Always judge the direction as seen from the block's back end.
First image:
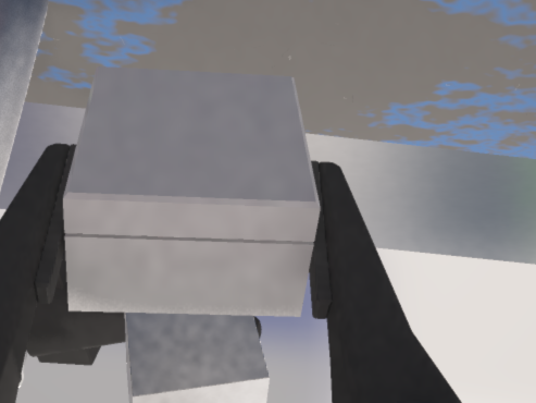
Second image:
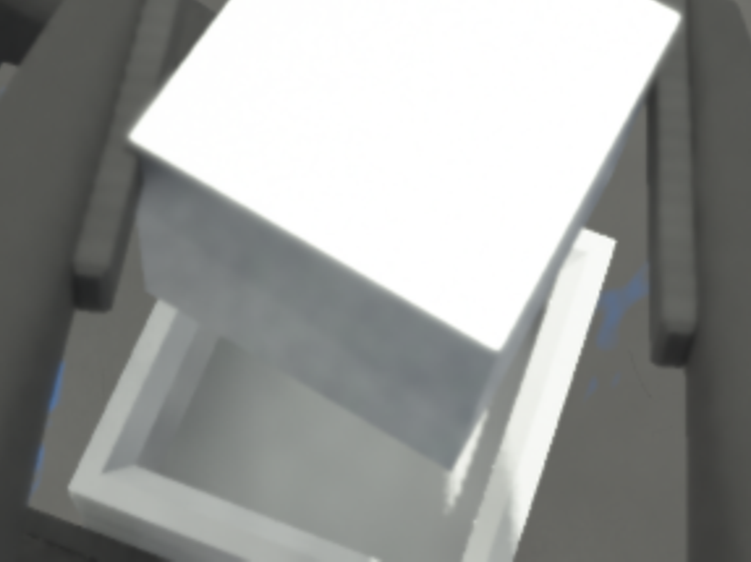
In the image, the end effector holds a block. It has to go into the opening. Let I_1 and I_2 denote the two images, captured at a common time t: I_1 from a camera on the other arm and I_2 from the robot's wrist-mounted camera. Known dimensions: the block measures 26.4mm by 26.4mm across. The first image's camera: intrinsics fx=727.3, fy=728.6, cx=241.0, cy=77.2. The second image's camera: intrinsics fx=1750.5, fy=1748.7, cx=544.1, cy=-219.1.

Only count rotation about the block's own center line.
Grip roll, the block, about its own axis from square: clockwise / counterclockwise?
clockwise
